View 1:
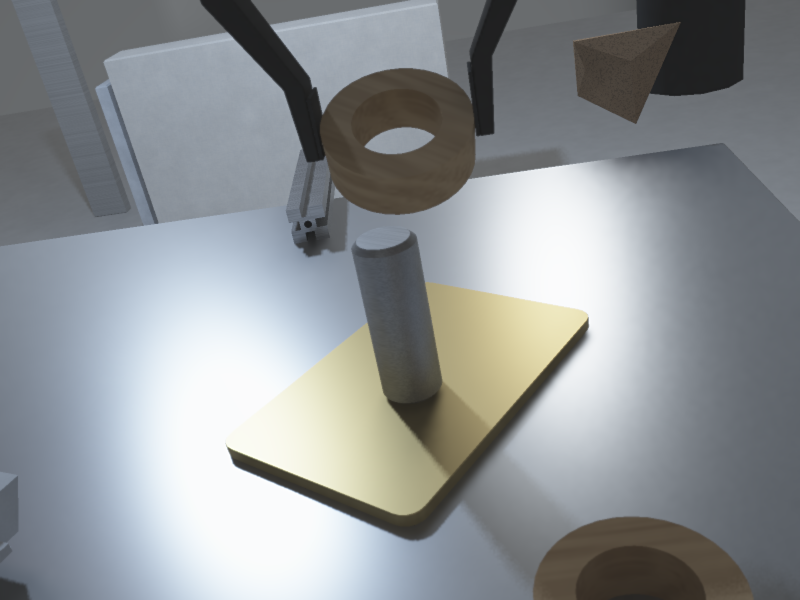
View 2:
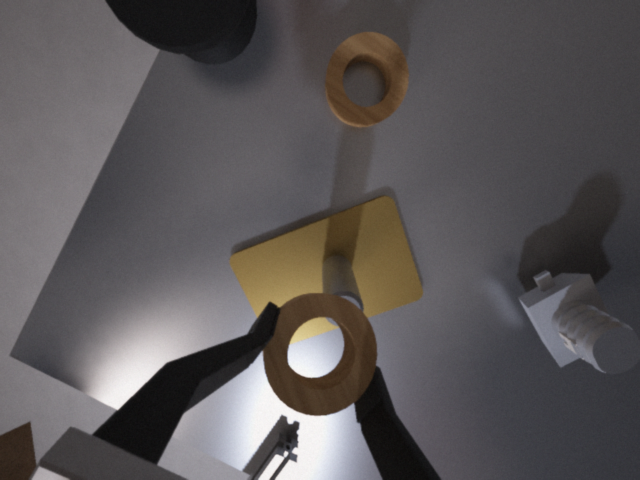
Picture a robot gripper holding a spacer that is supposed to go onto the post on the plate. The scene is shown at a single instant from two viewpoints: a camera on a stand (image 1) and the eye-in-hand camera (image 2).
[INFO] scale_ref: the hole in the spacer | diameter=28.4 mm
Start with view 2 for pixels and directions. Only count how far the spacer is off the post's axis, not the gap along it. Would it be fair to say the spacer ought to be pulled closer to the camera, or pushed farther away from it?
pulled
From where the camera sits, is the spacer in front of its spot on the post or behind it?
behind
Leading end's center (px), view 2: x=314, y=344
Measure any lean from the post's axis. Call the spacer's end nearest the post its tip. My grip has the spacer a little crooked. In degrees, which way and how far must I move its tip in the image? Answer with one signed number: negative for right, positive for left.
-14°
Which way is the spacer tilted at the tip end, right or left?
Left
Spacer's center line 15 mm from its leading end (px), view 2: x=321, y=351
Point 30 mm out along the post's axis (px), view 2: x=349, y=347
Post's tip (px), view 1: x=382, y=237
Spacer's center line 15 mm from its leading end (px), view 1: x=397, y=124
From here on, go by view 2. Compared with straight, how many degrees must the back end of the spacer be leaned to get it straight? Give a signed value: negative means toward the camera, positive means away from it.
+25°
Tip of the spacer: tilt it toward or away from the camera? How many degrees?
Toward, 25°
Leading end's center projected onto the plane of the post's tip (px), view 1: x=412, y=217
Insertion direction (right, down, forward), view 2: [-0.01, -0.28, 0.96]
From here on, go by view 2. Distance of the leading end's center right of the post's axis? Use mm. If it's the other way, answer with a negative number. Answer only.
-16
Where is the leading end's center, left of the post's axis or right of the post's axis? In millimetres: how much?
Left, 16 mm
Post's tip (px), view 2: x=343, y=311
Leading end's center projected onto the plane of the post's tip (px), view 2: x=315, y=320
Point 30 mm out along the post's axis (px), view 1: x=365, y=149
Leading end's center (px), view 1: x=402, y=158
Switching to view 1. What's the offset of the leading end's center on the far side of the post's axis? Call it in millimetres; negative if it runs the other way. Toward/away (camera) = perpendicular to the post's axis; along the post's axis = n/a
12
